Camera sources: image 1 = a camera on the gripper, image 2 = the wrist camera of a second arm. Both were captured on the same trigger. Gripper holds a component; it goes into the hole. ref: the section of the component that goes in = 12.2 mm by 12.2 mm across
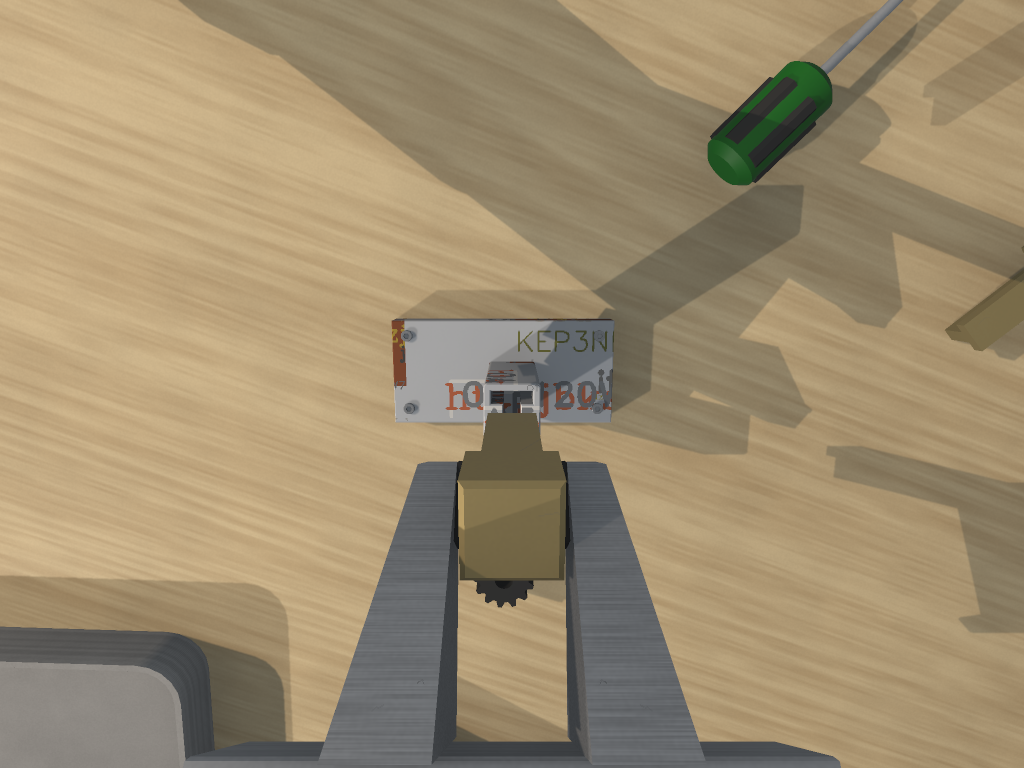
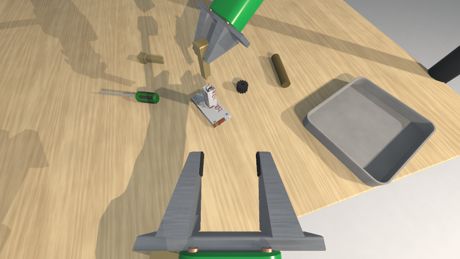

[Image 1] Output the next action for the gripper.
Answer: It's lined up and straight, so slide it straight in.
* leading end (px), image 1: x=512, y=436
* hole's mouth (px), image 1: x=511, y=411
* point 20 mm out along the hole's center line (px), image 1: x=511, y=429
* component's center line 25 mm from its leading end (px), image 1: x=512, y=469
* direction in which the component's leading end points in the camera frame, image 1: [0.00, -0.19, 0.98]
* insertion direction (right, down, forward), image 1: [0.00, -0.19, 0.98]
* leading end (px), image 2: x=206, y=76
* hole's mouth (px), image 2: x=208, y=88
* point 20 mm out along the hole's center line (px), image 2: x=207, y=79
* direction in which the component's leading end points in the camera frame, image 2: [-0.01, 0.47, 0.88]
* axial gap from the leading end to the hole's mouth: 27.0 mm
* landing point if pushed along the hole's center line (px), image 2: x=208, y=88
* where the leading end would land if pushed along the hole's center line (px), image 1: x=512, y=411

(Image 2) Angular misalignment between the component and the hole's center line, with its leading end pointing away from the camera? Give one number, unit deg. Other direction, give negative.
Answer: 0
